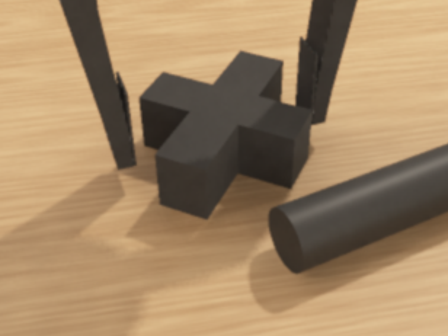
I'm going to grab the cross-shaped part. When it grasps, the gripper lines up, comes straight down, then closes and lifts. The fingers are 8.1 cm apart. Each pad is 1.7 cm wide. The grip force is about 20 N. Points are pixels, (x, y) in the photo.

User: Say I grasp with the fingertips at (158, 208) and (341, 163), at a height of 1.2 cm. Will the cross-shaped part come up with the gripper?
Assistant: No
